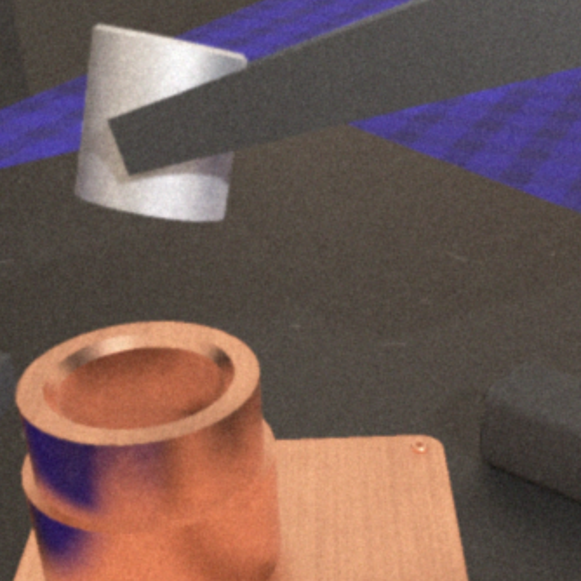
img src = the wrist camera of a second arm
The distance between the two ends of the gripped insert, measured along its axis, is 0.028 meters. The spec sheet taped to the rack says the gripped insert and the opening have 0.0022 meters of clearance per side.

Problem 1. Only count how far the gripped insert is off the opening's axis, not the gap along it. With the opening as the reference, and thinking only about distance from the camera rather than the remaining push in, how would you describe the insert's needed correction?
Closer to the camera
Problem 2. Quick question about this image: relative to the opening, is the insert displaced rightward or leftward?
It's displaced rightward.
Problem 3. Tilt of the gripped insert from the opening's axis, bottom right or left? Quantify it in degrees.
left, 14°
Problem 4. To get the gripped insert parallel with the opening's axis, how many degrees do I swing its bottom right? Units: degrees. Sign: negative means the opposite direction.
+14
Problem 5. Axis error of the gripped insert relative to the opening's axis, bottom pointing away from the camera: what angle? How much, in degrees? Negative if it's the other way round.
-13
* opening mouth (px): [140, 377]
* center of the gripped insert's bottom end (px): [150, 205]
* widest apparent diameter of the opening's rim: 169 px
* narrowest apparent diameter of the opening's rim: 83 px
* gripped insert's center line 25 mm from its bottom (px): [170, 57]
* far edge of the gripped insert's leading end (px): [144, 194]
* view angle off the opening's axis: 60°
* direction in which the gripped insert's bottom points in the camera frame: [-0.20, 0.95, 0.25]
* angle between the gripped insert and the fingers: 62°
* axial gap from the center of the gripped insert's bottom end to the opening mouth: 29.0 mm
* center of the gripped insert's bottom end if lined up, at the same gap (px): [118, 228]
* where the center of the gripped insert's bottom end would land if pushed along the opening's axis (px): [169, 349]
